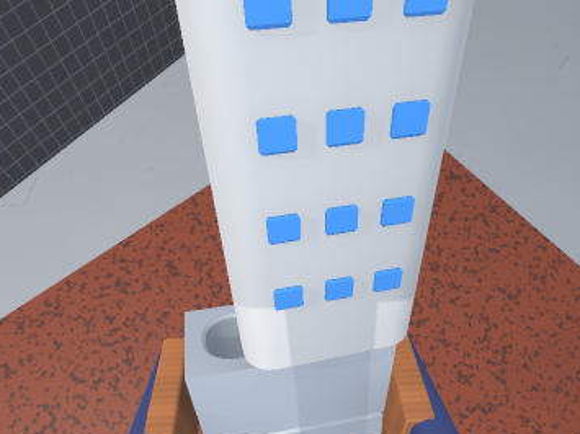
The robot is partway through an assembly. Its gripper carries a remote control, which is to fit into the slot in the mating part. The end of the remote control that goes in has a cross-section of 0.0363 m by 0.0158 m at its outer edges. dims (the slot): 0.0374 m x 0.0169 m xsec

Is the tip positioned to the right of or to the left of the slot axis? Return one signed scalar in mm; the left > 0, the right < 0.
-9
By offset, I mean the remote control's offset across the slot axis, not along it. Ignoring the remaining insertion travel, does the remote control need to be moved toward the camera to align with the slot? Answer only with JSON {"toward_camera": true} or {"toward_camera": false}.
{"toward_camera": false}
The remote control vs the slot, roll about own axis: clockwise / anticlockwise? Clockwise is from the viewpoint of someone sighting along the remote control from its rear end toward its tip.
anticlockwise
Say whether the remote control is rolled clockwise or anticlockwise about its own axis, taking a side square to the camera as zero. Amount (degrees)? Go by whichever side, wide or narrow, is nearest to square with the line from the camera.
17° anticlockwise
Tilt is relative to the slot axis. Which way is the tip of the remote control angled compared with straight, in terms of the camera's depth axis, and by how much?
Away from the camera, 2°
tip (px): [324, 337]
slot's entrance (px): [282, 326]
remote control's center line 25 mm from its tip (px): [325, 225]
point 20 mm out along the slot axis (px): [276, 246]
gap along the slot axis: 2 mm
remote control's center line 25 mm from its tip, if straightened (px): [325, 223]
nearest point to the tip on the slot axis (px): [282, 318]
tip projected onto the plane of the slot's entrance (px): [324, 345]
